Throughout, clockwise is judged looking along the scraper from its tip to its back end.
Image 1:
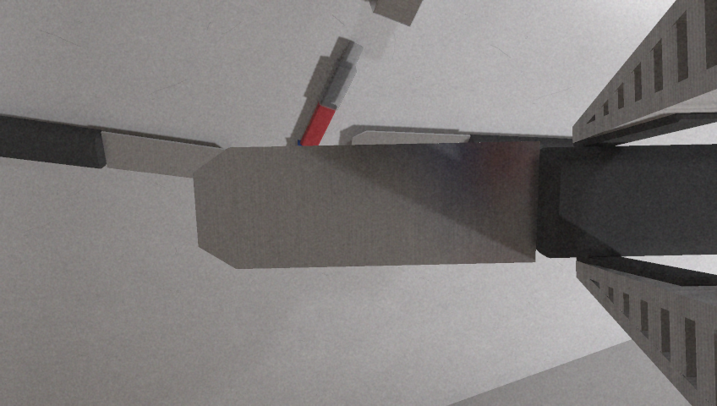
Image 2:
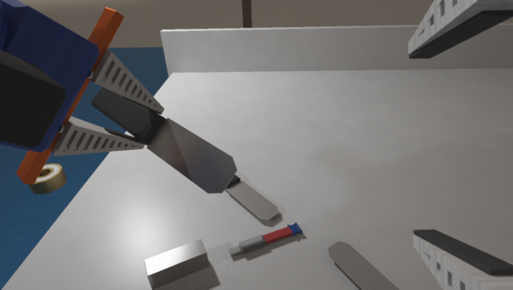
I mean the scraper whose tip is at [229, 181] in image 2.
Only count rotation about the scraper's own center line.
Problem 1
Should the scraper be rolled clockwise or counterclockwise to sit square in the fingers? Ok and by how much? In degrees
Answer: counterclockwise, 8.4°
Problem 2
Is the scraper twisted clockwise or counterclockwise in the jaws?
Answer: clockwise
